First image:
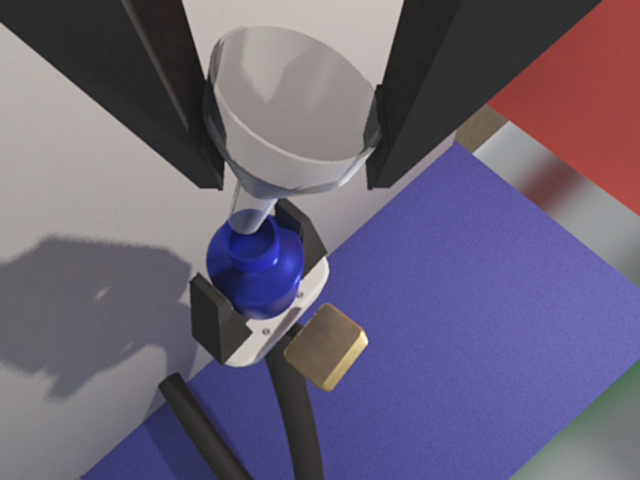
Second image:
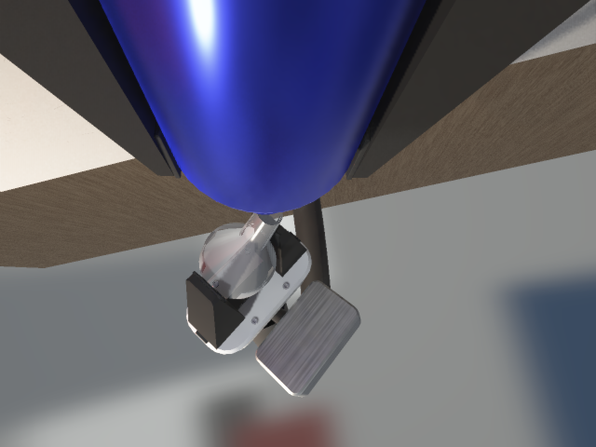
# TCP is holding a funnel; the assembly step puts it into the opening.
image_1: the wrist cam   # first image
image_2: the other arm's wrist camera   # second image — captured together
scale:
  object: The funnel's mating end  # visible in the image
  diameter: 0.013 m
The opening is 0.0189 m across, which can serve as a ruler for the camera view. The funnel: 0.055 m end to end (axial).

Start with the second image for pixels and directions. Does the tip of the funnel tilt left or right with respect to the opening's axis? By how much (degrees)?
18° right
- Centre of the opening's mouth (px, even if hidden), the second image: (265, 183)
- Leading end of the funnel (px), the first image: (243, 219)
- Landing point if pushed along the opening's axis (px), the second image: (271, 188)
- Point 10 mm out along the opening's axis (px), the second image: (265, 196)
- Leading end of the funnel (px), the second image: (270, 213)
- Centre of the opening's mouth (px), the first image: (249, 234)
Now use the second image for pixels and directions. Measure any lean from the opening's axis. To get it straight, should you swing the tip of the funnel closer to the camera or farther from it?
closer
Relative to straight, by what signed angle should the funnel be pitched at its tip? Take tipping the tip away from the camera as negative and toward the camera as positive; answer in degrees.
+8°
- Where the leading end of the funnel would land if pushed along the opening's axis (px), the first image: (249, 241)
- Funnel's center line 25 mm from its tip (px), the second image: (252, 239)
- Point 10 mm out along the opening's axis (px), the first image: (247, 225)
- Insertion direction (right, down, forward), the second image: [0.08, -0.34, -0.94]
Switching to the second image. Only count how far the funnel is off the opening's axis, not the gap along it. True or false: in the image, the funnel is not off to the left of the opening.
True
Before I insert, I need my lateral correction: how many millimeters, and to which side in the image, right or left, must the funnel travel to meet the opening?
2 mm, left
